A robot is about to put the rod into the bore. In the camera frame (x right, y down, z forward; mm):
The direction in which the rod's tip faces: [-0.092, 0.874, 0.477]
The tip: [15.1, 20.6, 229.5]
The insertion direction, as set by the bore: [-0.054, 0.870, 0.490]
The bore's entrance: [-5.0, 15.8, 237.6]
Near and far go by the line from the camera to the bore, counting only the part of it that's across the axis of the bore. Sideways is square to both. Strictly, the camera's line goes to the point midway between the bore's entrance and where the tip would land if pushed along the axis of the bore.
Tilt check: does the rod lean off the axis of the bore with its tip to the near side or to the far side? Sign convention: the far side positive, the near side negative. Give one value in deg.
-1
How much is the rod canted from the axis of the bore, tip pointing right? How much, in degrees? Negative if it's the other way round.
-2
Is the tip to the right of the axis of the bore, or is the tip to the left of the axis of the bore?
right
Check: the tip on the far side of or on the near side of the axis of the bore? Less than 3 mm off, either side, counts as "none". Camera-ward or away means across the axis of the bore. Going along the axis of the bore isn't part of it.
near side
